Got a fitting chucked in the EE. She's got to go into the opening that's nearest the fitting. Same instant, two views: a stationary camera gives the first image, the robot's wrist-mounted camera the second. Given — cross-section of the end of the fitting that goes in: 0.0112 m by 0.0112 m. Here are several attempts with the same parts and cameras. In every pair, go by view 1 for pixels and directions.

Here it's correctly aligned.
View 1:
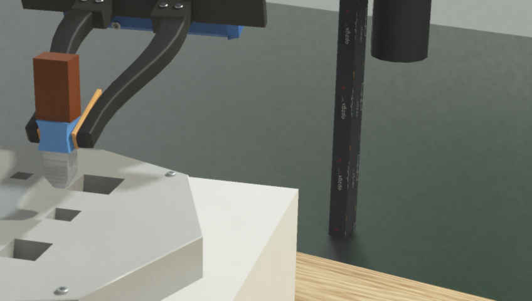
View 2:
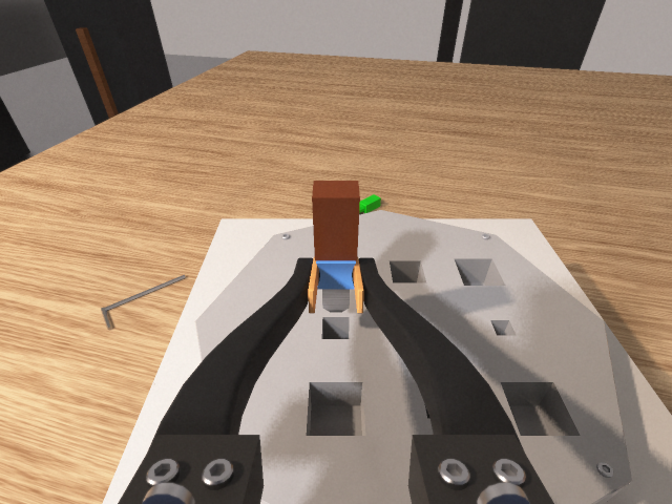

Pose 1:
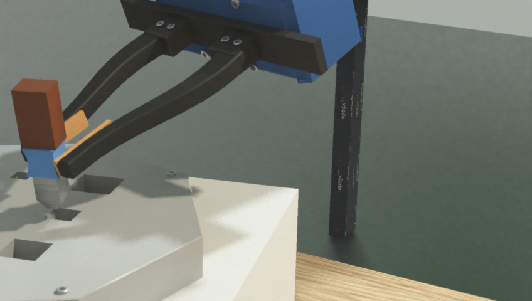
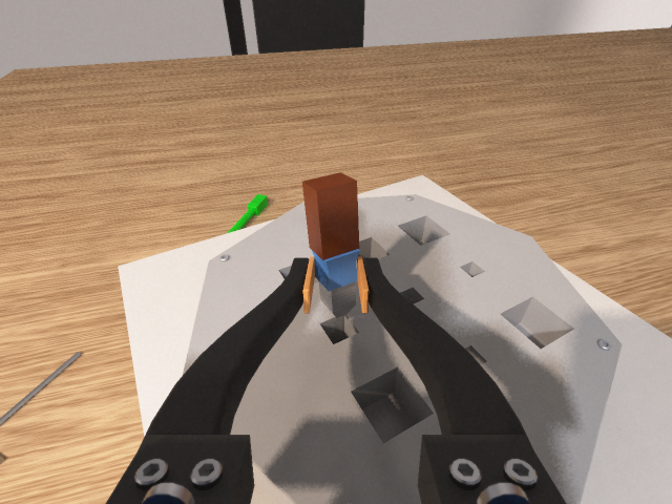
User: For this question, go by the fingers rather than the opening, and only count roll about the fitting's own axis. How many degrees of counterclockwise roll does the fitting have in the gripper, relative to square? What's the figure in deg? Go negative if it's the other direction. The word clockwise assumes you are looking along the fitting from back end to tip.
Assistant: +29
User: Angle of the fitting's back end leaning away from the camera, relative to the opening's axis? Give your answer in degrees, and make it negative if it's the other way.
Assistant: -8
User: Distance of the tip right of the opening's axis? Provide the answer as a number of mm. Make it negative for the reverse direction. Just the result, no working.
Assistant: -3.2

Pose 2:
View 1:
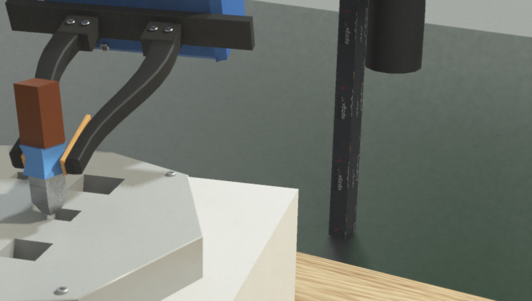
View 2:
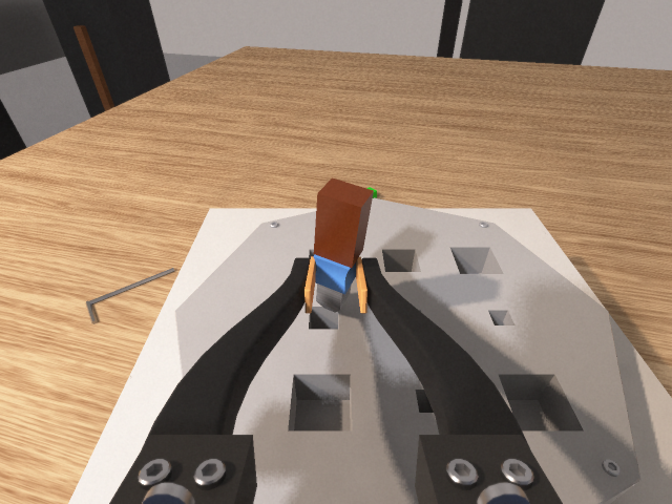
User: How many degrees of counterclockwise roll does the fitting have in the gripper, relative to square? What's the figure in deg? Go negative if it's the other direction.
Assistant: -24
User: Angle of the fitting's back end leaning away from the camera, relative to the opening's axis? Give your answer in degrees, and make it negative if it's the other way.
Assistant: +4
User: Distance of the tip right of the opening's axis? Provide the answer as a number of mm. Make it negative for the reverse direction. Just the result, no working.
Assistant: -5.2

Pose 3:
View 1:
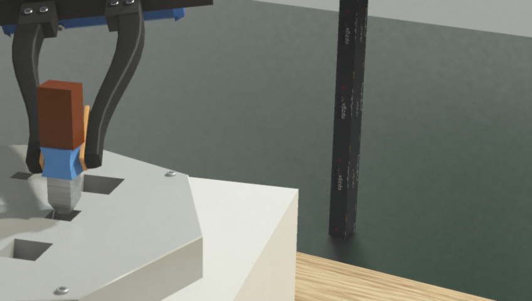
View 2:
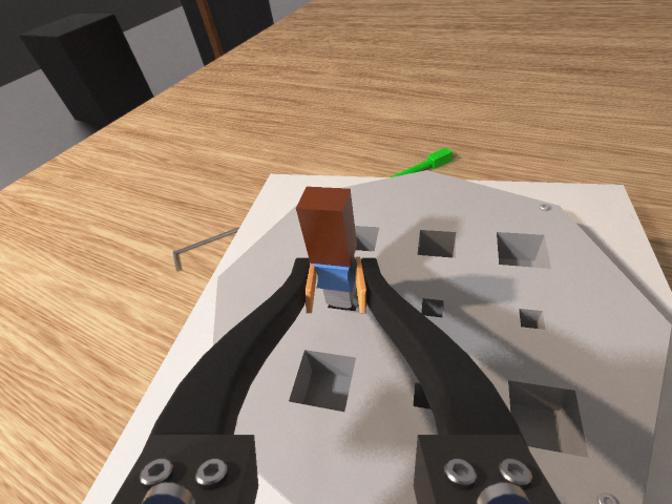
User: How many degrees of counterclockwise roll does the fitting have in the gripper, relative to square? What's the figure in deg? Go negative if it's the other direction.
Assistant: -14
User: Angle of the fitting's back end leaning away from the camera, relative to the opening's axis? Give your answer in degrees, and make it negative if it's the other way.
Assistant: 0
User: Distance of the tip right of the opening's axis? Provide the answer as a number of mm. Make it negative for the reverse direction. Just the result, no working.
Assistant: +1.1

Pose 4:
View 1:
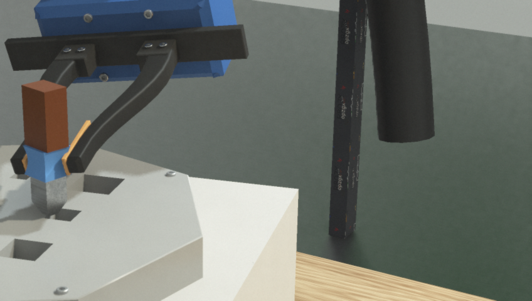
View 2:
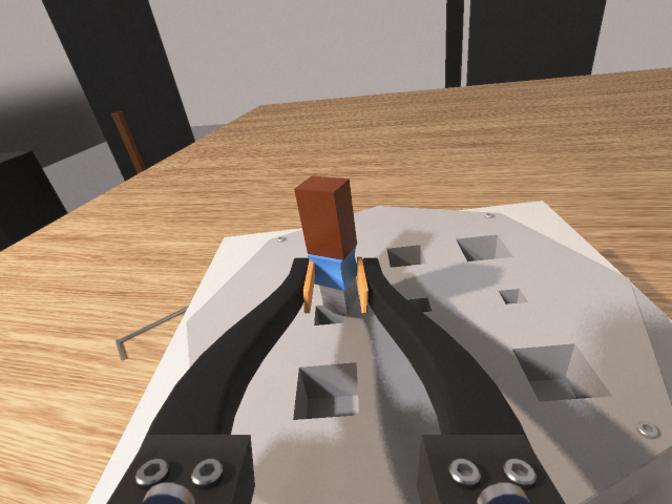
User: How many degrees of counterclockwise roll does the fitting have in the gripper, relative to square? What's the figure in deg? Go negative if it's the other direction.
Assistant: -28
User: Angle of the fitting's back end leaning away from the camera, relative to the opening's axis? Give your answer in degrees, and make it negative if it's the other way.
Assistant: 0
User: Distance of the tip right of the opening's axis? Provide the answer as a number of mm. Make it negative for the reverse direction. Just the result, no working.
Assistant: -5.7

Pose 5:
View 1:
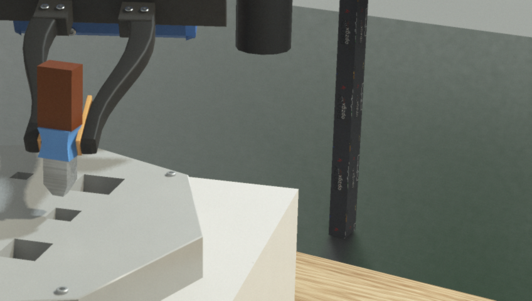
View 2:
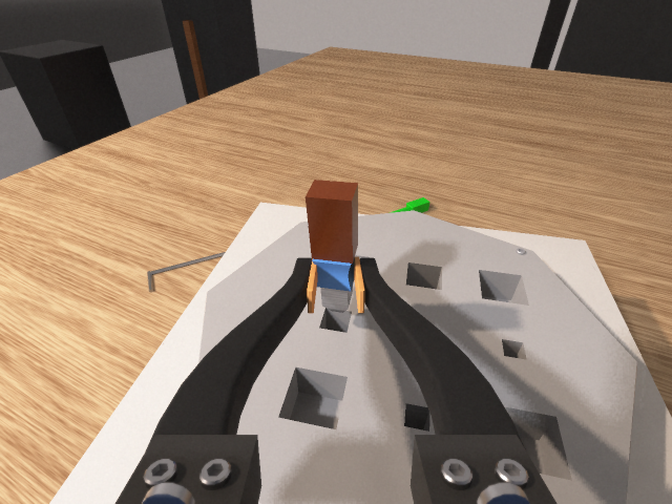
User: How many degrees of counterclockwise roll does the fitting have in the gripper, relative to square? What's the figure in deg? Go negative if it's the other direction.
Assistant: -13
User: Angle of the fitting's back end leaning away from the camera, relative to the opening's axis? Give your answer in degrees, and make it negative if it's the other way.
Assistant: 0
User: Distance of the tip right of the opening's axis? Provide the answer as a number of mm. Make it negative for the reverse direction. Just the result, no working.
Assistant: -0.8
